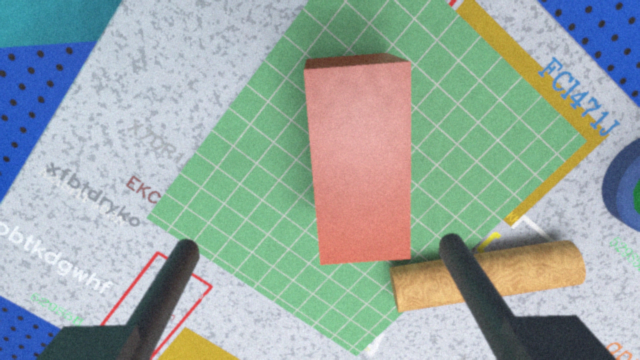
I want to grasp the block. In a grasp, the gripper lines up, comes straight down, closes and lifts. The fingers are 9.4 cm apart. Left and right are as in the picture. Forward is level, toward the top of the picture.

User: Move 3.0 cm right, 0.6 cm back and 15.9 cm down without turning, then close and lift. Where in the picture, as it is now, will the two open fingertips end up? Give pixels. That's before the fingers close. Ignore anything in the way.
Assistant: (294, 150) and (418, 148)

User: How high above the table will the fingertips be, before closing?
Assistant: 3.9 cm

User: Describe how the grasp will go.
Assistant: It's held firmly, and lifts cleanly.

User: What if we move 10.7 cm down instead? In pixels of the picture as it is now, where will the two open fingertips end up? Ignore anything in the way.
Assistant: (243, 165) and (391, 163)
